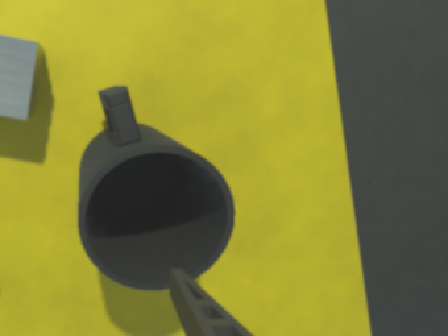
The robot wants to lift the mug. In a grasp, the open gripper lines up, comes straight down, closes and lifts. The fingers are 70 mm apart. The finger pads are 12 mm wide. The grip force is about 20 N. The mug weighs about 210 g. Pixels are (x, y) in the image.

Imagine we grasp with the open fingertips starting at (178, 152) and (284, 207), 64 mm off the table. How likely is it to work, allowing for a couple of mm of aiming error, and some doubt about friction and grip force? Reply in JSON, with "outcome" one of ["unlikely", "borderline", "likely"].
{"outcome": "unlikely"}
